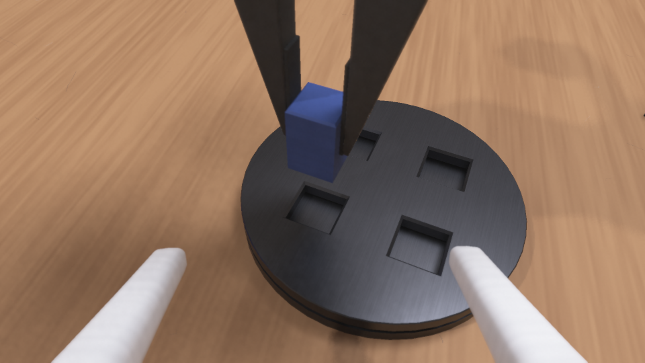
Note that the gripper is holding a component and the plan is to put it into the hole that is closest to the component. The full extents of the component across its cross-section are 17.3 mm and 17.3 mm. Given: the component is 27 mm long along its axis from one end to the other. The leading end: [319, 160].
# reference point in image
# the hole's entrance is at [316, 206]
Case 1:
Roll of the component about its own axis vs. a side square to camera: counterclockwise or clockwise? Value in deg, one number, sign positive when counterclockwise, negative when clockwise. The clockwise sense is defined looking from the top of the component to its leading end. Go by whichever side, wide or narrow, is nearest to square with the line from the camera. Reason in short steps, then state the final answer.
Across its leading end, its midline runs from [300, 154] to [339, 167]
Square to the camera, that would run from [298, 160] to [341, 161]
So it's rolled about 23° clockwise
So: -23

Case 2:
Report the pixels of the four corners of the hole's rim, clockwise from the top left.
[305, 183], [346, 197], [329, 232], [285, 216]

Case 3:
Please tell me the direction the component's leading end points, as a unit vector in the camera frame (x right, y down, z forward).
[-0.02, 0.66, 0.75]

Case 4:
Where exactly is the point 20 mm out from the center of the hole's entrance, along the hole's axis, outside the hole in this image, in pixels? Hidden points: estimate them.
[317, 174]

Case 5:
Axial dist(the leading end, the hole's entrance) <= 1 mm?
no

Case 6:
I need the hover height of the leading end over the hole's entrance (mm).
27.4 mm

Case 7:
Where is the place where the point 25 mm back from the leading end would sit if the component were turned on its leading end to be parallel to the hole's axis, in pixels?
[321, 107]

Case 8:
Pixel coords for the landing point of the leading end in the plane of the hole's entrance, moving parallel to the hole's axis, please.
[318, 206]
